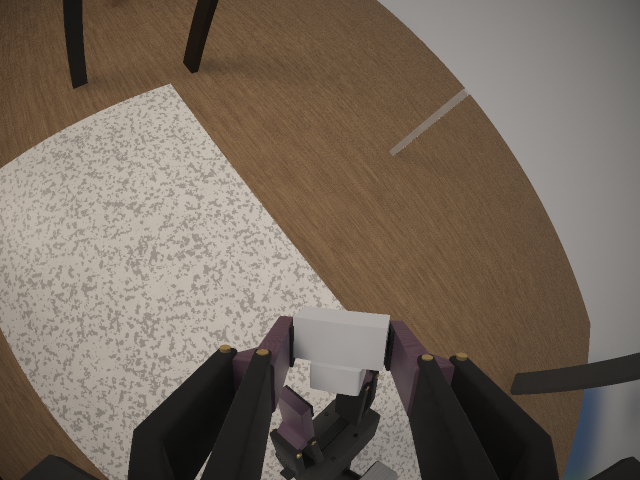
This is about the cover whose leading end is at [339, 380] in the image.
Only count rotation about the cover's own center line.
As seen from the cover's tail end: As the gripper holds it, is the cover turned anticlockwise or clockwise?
clockwise
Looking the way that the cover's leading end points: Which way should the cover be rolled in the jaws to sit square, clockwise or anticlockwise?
anticlockwise
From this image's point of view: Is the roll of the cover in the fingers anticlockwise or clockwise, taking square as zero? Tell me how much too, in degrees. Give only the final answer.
clockwise, 14°
